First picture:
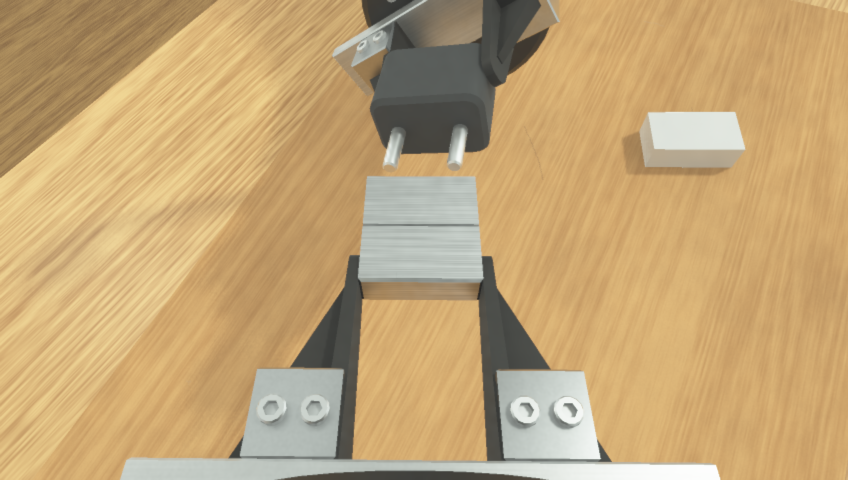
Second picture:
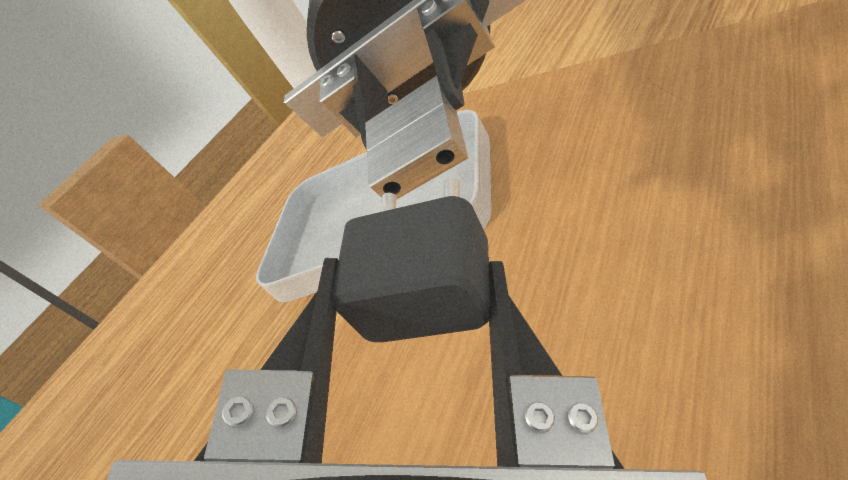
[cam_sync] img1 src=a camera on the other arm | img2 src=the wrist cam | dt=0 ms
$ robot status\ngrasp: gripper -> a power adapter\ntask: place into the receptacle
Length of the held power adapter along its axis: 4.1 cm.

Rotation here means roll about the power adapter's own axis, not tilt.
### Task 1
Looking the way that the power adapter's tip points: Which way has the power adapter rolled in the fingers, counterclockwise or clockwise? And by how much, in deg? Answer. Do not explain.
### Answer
23° counterclockwise
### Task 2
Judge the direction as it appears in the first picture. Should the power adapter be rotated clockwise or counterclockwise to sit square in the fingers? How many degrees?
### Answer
23° counterclockwise
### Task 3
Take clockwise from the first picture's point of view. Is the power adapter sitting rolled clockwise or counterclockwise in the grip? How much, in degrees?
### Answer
23° clockwise
